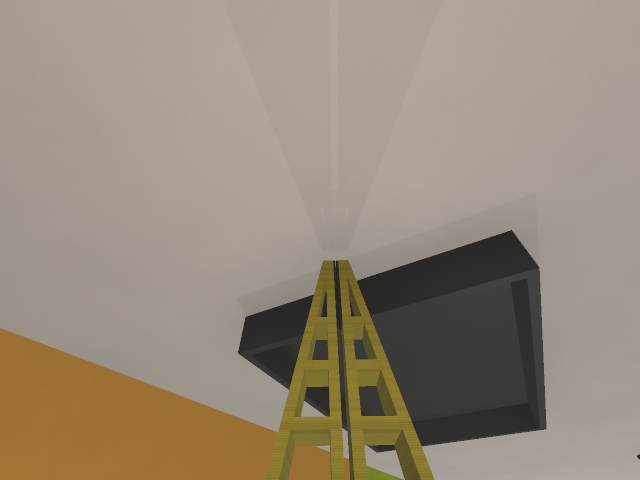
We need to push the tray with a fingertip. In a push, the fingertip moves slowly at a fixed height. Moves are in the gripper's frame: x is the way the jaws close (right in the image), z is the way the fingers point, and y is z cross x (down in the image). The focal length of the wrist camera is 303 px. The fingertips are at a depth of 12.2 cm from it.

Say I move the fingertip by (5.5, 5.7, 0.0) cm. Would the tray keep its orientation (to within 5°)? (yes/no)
no

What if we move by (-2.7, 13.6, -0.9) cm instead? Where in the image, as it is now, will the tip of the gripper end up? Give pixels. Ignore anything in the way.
(293, 413)
